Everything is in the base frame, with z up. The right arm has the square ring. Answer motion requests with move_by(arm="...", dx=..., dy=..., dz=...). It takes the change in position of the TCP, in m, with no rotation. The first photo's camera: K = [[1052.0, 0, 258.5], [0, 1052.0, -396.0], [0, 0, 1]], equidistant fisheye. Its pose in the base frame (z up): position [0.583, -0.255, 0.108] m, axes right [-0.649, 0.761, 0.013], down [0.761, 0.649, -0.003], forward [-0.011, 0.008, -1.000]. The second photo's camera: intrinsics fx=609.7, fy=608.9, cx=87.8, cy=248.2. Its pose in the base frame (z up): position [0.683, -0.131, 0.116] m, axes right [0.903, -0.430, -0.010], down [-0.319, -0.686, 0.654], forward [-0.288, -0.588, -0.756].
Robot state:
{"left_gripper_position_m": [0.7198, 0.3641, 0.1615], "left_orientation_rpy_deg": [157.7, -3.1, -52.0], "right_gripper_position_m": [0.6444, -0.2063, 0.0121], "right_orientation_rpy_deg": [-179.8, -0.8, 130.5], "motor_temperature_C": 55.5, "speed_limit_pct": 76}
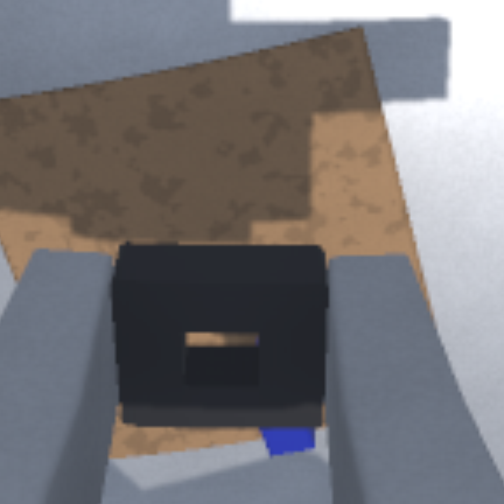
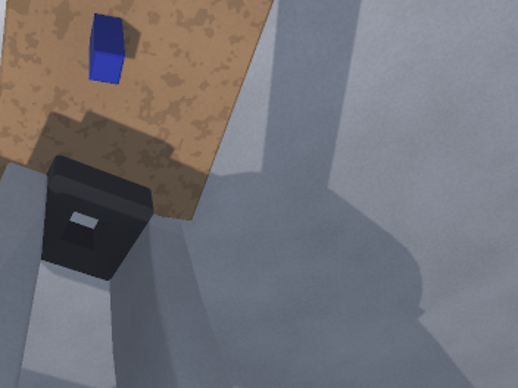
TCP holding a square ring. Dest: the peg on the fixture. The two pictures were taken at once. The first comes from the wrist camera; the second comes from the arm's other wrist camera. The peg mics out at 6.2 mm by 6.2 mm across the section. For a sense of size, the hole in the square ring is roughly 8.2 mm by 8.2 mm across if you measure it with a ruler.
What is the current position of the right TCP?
[0.6444, -0.2063, 0.0121]
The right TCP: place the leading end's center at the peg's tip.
move_by(arm="right", dx=0.0168, dy=0.0248, dz=-0.0077)
